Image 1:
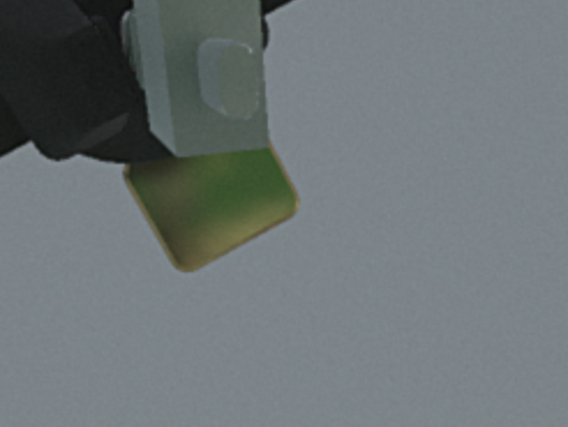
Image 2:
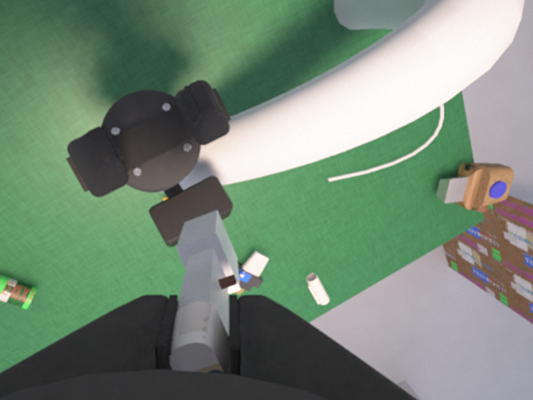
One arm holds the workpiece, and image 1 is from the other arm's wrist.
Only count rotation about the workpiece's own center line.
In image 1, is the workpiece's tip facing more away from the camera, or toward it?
toward
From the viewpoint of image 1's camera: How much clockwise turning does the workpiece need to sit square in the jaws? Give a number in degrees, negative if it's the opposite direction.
-22
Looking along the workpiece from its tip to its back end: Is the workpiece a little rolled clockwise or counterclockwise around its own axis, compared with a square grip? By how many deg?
clockwise, 22 degrees
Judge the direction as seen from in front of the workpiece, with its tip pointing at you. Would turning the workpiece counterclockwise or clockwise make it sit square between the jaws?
counterclockwise
